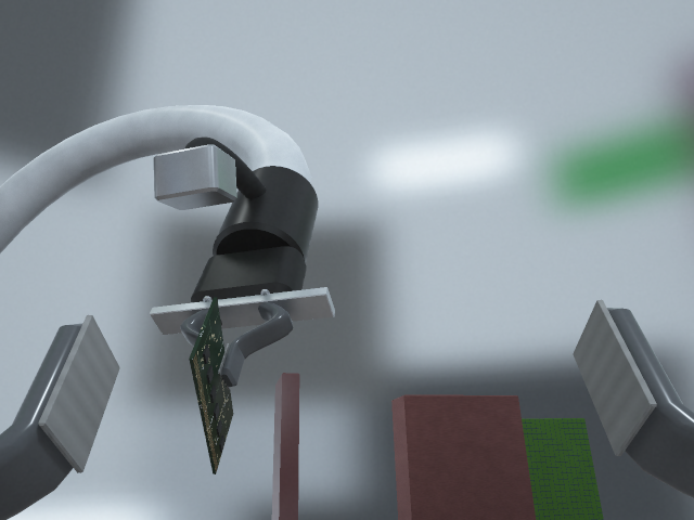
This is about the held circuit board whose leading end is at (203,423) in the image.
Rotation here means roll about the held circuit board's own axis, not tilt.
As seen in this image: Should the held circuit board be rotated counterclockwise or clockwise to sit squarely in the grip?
Counterclockwise

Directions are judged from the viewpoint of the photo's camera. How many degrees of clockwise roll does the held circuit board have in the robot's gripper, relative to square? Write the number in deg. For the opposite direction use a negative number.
16
